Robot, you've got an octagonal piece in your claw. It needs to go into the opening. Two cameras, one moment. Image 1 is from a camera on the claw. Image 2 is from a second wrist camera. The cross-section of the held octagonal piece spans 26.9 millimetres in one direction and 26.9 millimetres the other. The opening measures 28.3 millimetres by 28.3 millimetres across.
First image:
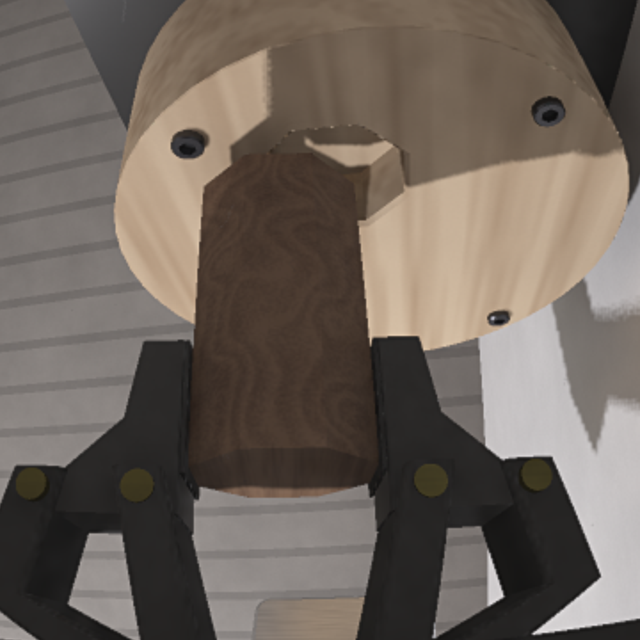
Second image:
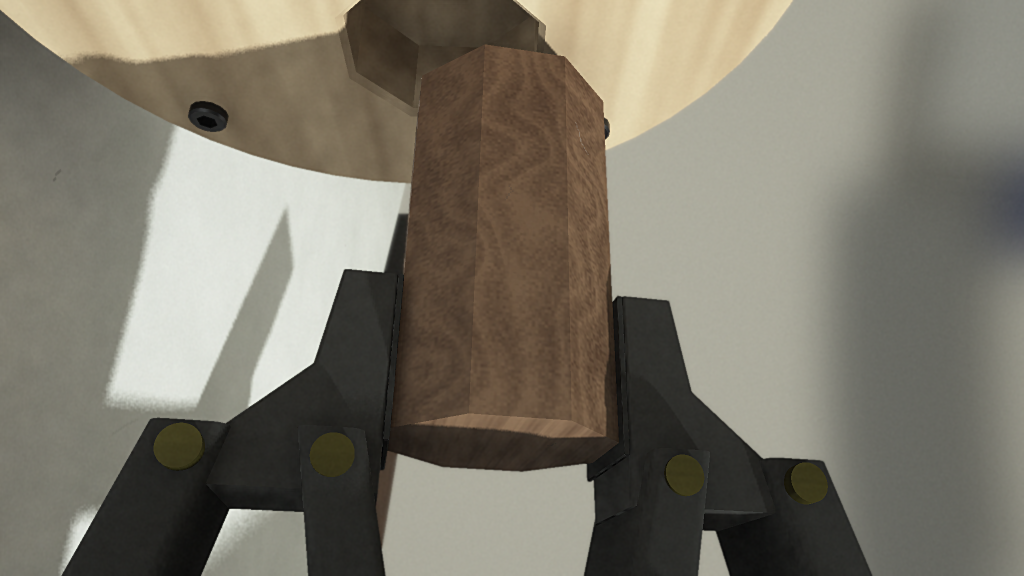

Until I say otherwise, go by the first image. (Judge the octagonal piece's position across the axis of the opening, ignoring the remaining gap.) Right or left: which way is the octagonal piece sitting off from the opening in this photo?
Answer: left
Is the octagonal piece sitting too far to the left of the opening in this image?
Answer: Yes
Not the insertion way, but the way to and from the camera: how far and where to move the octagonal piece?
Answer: 3.1 mm farther from the camera
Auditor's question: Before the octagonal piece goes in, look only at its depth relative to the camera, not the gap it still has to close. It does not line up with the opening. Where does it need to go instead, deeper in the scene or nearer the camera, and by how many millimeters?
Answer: Deeper in the scene, 3.1 mm
